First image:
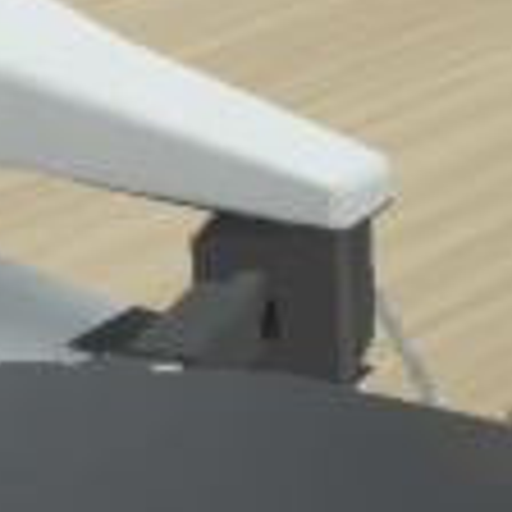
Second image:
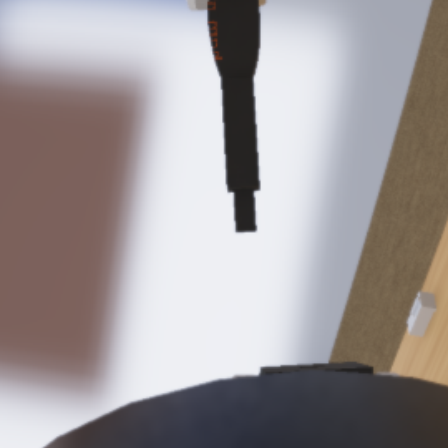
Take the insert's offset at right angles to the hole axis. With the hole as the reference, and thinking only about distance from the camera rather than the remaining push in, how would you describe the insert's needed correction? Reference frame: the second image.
Closer to the camera
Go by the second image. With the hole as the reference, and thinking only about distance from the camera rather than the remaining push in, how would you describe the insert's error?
Further from the camera than the target
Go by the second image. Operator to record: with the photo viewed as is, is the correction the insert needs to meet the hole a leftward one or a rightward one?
Rightward
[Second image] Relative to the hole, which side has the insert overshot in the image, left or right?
Left
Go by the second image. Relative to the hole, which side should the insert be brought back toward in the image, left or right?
Right
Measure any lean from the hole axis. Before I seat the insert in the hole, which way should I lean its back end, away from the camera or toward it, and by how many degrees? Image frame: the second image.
Away from the camera, by 2 degrees.
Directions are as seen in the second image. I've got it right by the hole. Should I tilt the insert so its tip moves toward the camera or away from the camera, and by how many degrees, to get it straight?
Tip toward the camera, 2°
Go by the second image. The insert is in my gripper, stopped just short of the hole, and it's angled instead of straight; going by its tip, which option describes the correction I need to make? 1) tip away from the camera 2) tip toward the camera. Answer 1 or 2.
2
